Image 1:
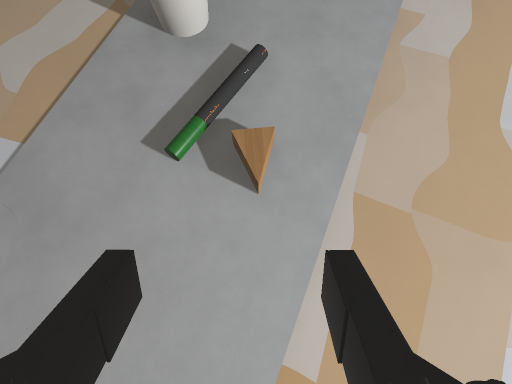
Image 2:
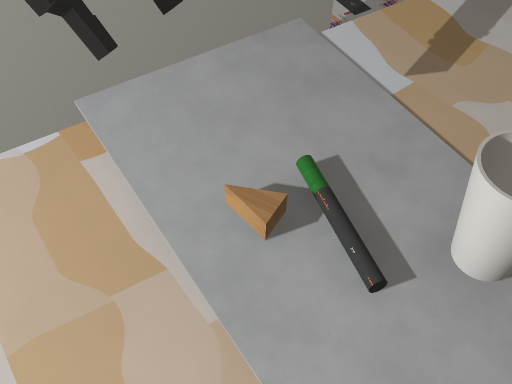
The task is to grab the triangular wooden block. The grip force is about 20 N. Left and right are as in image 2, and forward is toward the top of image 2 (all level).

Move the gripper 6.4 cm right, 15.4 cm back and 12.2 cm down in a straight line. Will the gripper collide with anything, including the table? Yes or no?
No
